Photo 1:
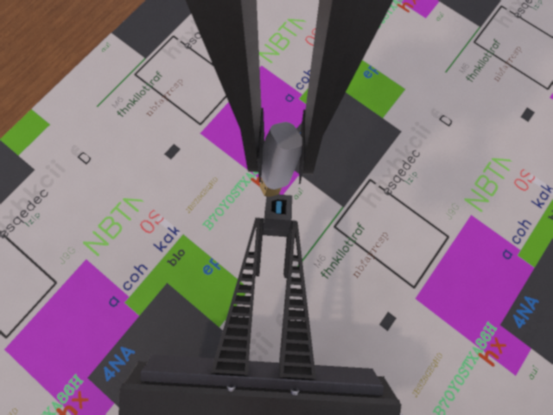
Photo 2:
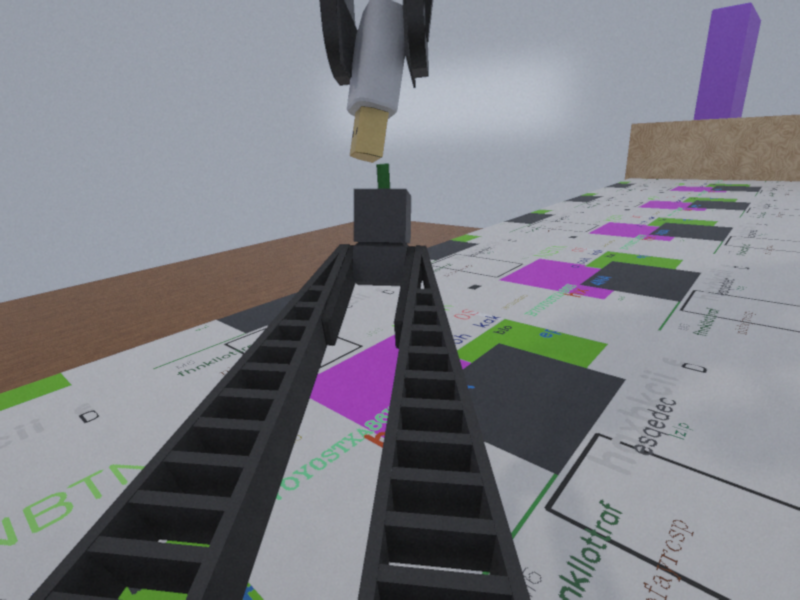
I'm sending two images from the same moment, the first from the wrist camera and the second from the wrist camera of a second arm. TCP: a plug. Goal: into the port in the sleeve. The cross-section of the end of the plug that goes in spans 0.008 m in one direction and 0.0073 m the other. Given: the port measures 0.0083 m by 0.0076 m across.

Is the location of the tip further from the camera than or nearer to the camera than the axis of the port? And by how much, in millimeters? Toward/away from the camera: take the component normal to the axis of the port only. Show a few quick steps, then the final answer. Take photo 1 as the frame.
Photo 1: tip at (268, 189), port at (278, 206)
Photo 2: tip at (365, 157), port at (384, 192)
Let g be the gap along the axis, d the offset away from photo 1's camera, and s the offset to the right in photo 1
s ≈ -6.1 mm
In photo 1 it looks 6.8 mm out along the axis: 0.45 g + 0.89 d + 0.04 s = 6.8
In photo 2 it looks 8.9 mm out along the axis: 0.99 g - 0.13 d + 0.03 s = 8.9
Solving: g = 9.6 mm, d = 3.1 mm
Answer: further, 3.1 mm

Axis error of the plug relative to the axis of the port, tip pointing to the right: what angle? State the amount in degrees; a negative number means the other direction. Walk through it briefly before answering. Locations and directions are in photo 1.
Tip at (268, 189)
30 mm back along its center line: (282, 148)
If it were straight, that would be at (273, 151)
The difference has a component of 8.5 px to the right
At about 2.56 px/mm, that's 8.5 / 2.56 = 3.3 mm
Its back end leans asin(3.3 / 30) = 6° that way, so its tip points to the left
Answer: -6

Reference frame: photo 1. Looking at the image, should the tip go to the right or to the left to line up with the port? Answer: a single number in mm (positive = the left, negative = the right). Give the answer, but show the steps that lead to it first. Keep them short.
Tip at (268, 189), port at (278, 206)
Gap along the axis ≈ 9.6 mm
Pushed straight in, it lands at (267, 199)
Its miss has a component of 12.4 px to the left
Scale that way ≈ 2.02 px/mm
Offset = 12.4 / 2.02 = 6.1 mm
Answer: -6.1

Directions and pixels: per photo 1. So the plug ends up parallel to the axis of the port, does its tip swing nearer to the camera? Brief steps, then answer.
Tip at (268, 189)
30 mm back along its center line: (282, 148)
If it were straight, that would be at (273, 151)
The difference has a component of 4.9 px further from the camera
At about 2.09 px/mm, that's 4.9 / 2.09 = 2.3 mm
Its back end leans asin(2.3 / 30) = 4° that way, so its tip points nearer to the camera
Answer: no

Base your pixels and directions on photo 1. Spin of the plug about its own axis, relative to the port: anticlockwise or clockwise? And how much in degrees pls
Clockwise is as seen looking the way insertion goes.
anticlockwise, 28 degrees

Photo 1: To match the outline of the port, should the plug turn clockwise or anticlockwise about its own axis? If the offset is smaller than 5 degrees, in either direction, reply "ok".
clockwise
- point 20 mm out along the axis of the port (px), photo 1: (282, 186)
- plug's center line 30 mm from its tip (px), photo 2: (380, 43)
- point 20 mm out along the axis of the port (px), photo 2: (385, 112)
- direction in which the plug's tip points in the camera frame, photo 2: [-0.14, 0.99, 0.06]
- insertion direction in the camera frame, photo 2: [-0.02, 0.99, 0.11]
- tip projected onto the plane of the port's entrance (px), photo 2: (364, 194)
